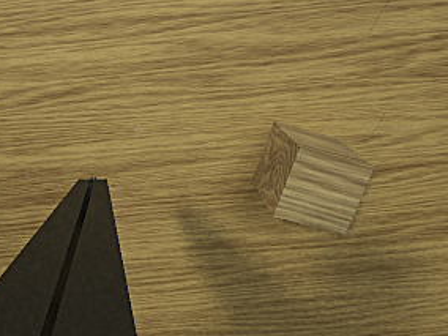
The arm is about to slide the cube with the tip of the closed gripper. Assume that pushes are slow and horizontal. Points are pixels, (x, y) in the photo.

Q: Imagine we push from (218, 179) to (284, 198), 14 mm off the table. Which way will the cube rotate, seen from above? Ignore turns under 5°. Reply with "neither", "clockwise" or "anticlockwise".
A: anticlockwise
